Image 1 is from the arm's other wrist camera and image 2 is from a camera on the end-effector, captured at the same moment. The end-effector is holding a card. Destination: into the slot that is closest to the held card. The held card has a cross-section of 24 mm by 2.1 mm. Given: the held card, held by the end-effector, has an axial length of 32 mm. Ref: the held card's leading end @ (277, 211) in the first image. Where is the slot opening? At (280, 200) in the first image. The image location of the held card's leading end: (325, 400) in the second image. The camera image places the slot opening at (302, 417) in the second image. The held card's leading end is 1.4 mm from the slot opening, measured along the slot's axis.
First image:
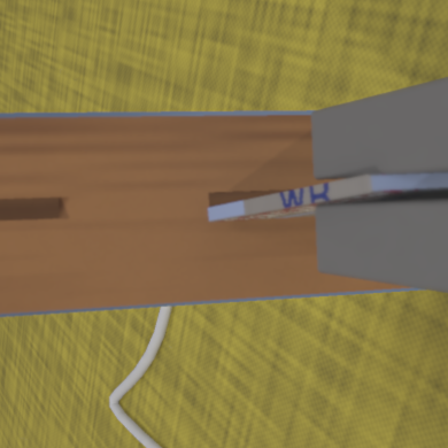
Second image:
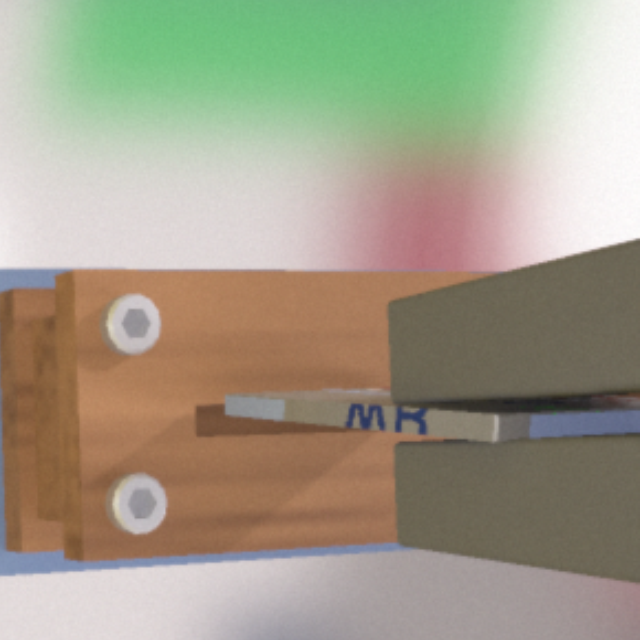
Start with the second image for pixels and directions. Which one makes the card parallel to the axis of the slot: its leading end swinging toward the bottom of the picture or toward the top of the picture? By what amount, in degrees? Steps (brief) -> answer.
Leading end at (325, 400)
30 mm back along its center line: (597, 420)
If it were straight, that would be at (596, 379)
The difference has a component of 41.0 px toward the bottom of the picture
At about 12.77 px/mm, that's 41.0 / 12.77 = 3.2 mm
Its tail end leans asin(3.2 / 30) = 6° that way, so its leading end points toward the top of the picture
=> Down, 6 deg
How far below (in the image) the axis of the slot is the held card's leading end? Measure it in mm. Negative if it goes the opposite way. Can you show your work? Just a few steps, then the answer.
Leading end at (325, 400), slot at (302, 417)
Gap along the axis ≈ 1.4 mm
Pushed straight in, it lands at (315, 400)
Its miss has a component of 16.0 px toward the top of the picture
Scale that way ≈ 9.72 px/mm
Offset = 16.0 / 9.72 = 1.6 mm
=> -1.6
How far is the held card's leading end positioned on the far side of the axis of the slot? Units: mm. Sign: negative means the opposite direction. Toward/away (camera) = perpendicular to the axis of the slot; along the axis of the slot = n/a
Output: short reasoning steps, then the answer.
The second image: leading end at (325, 400), slot at (302, 417)
The first image: leading end at (277, 211), slot at (280, 200)
Let g be the gap along the axis, d the offset away from the second image's camera, and s the offset downward in the second image
s ≈ -1.6 mm
In the second image it looks 2.2 mm out along the axis: 0.63 g + 0.78 d + 0.01 s = 2.2
In the first image it looks -0.5 mm out along the axis: 0.61 g - 0.79 d - 0.03 s = -0.5
Solving: g = 1.4 mm, d = 1.7 mm
=> +1.7
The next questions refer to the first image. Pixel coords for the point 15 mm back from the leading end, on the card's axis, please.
(349, 198)
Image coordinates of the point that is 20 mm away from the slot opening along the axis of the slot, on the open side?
(382, 196)
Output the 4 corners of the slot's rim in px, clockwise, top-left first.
(208, 192), (348, 187), (349, 207), (209, 213)
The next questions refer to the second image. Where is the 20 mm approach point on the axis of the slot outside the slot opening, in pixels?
(460, 408)
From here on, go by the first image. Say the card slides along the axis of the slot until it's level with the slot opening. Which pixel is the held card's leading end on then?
(271, 211)
